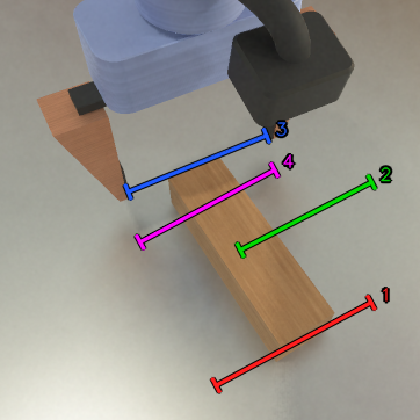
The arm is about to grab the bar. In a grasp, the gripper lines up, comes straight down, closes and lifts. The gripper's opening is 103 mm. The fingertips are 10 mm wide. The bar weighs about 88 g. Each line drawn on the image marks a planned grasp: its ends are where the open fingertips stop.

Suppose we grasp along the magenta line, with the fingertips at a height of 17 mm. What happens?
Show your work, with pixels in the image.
Open fingertips: (140, 242) and (274, 170)
Way in: clear.
The fingers overlap it by 13 mm from their tips.
Width at the pads: 36 mm
Once gripped, the pads press on it head-on.
Weight: about 88 g
Center of mass: (245, 252), 41 mm horizontally from the middle of where it's gripped
The pads can hold that.
Answer: It's held firmly, and lifts cleanly.
